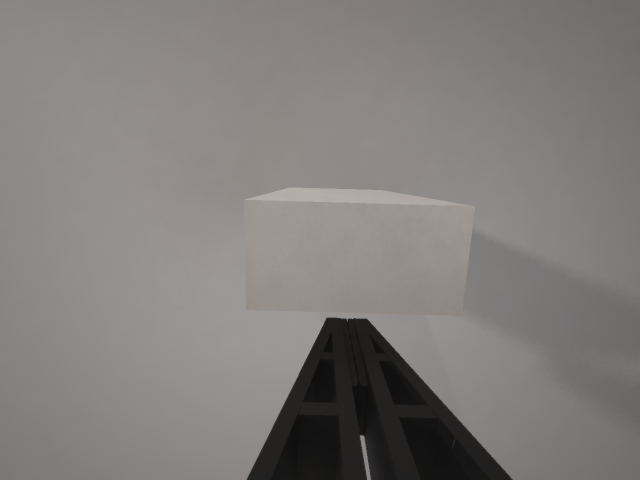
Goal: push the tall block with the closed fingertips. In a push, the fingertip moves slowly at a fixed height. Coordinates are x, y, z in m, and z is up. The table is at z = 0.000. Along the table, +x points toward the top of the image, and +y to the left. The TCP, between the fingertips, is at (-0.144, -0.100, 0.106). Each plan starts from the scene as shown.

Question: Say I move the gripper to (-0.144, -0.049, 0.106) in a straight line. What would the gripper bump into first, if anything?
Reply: Nothing

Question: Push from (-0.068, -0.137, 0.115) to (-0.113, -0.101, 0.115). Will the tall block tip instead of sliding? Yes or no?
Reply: Yes
